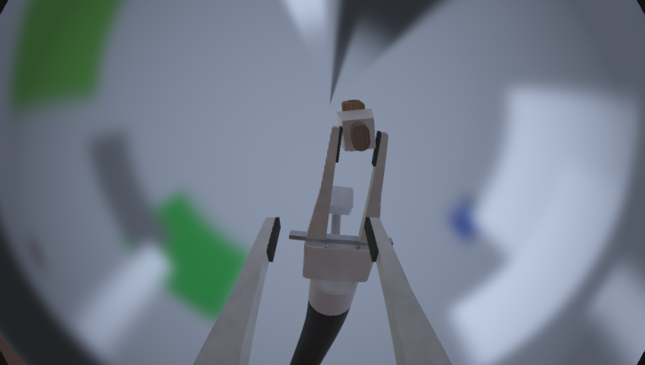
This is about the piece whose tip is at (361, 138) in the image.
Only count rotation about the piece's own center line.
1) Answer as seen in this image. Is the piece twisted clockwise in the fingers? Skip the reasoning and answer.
no

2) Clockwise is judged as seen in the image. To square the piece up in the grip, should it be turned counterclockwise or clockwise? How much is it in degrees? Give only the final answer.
clockwise, 13 deg

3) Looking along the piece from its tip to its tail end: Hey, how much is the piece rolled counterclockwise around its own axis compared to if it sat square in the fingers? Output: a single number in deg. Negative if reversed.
13

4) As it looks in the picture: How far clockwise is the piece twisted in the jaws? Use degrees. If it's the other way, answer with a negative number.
-13
